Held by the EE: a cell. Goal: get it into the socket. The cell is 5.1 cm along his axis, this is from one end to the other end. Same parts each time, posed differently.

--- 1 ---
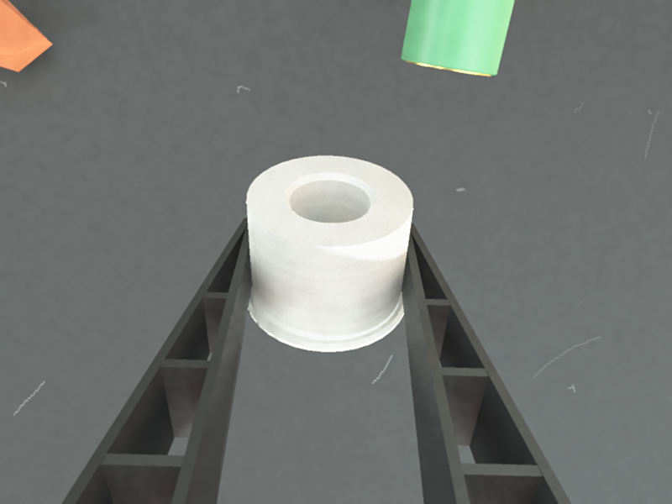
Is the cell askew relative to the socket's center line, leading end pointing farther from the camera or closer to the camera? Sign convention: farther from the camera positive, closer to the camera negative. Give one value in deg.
-18.3
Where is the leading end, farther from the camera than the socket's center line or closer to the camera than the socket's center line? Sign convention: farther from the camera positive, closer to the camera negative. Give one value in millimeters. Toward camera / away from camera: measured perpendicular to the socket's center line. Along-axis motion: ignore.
-5.4
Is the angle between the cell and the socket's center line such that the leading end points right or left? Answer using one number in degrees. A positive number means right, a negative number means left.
-5.1

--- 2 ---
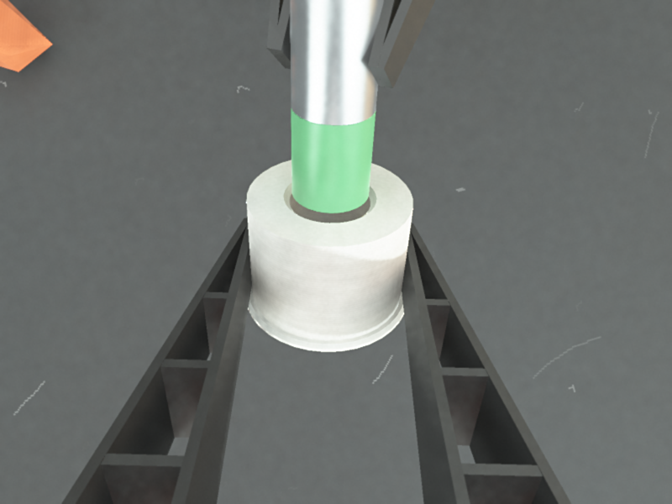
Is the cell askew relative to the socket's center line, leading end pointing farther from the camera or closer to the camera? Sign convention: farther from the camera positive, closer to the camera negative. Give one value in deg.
0.0
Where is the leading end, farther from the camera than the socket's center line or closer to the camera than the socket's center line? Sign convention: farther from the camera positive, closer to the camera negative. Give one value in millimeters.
0.0
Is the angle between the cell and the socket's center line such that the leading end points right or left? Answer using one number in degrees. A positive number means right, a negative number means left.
0.0

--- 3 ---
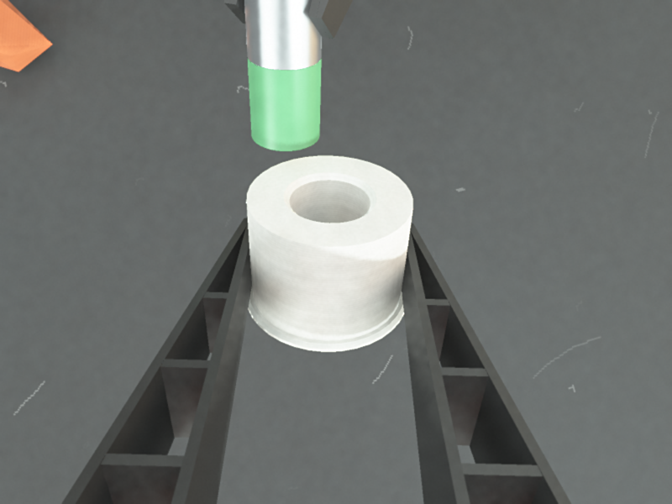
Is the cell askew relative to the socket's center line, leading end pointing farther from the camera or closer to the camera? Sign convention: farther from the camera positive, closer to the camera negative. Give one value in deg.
0.0
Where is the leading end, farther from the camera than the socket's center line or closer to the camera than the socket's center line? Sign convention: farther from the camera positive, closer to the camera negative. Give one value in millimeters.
20.9
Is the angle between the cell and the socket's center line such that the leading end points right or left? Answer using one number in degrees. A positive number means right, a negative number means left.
0.0

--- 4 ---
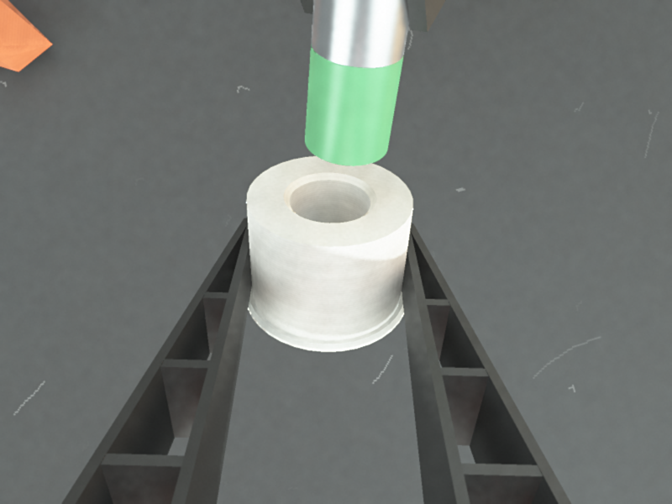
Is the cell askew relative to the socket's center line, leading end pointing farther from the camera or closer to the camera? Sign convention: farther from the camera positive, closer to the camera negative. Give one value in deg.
3.2
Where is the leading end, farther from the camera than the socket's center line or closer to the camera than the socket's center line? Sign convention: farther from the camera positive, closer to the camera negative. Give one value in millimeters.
-1.8
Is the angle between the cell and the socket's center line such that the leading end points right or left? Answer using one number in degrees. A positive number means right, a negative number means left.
-3.1
